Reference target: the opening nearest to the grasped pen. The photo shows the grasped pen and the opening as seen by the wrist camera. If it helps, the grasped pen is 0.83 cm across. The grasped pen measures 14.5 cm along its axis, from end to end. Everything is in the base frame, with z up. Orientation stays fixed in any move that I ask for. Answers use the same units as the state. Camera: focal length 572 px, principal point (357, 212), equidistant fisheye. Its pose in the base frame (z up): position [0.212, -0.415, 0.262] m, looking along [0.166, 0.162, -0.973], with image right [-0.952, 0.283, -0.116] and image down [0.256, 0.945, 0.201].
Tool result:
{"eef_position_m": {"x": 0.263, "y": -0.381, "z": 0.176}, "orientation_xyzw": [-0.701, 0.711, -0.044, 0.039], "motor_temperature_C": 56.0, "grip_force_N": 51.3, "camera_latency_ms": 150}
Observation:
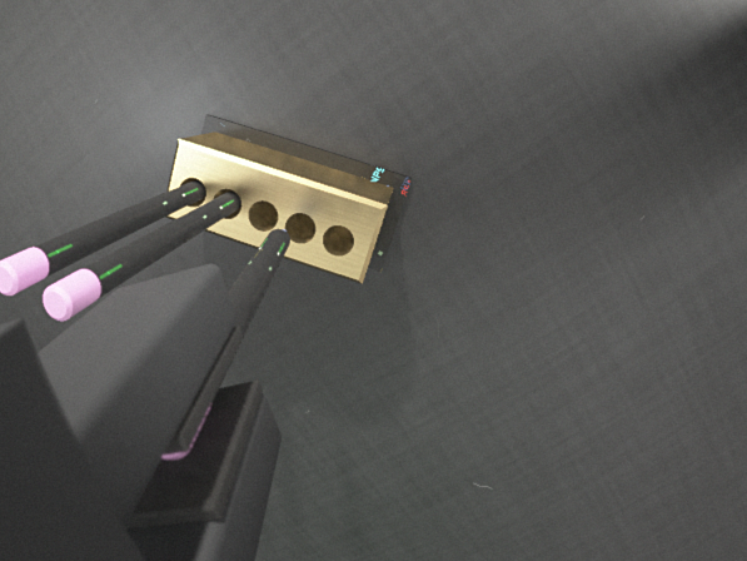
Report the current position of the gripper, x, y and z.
{"x": 0.263, "y": -0.381, "z": 0.176}
